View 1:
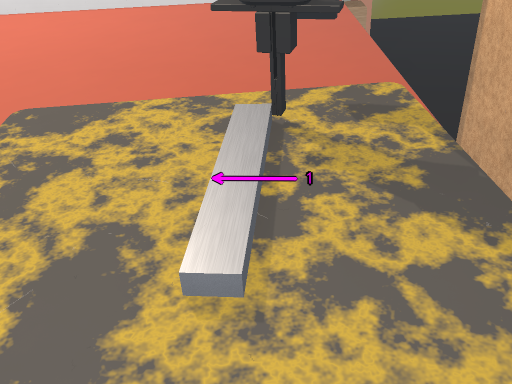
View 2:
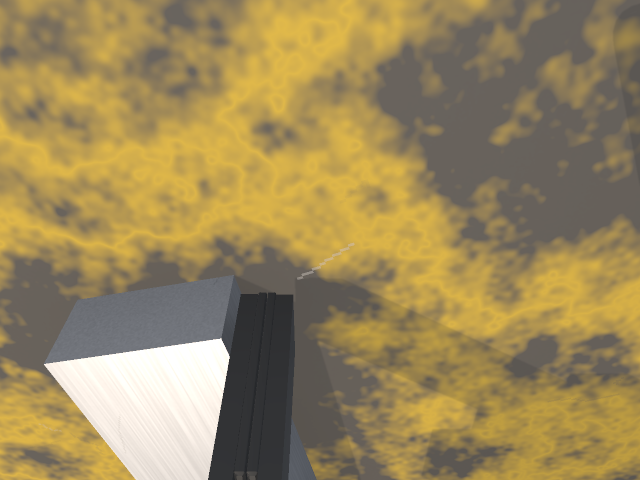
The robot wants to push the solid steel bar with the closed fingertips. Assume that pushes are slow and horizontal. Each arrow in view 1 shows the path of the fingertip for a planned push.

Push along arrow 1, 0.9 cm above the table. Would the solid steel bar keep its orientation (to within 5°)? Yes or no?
No
